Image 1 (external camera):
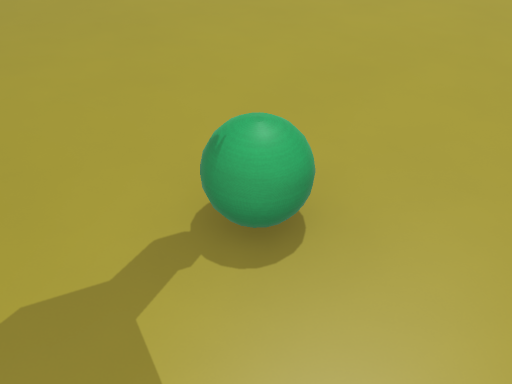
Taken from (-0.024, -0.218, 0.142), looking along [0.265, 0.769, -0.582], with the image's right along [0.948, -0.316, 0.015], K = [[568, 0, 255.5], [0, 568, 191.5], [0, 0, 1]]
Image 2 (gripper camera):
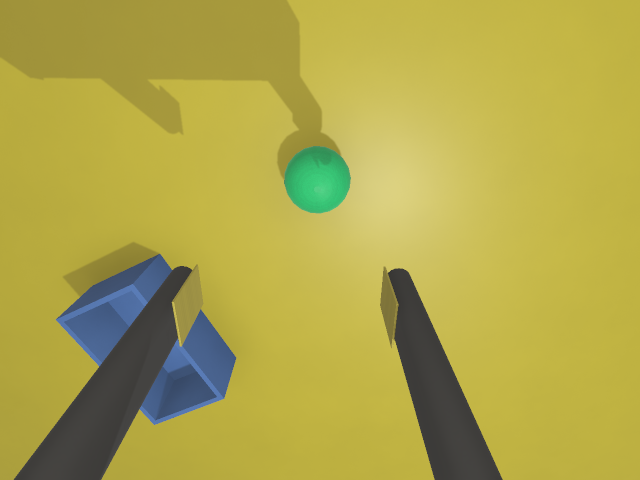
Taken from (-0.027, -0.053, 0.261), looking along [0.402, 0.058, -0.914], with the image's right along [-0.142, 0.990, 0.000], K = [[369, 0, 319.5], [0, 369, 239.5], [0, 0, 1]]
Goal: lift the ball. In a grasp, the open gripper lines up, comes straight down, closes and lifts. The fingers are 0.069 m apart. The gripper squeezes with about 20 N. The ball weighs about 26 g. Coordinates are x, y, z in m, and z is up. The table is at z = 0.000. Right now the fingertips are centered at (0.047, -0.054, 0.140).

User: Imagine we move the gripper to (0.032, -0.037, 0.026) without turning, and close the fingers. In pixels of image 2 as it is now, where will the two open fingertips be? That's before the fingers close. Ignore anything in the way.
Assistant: (279, 177) and (385, 179)

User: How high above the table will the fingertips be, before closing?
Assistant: 0.026 m

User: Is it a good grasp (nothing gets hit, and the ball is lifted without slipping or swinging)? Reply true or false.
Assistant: true
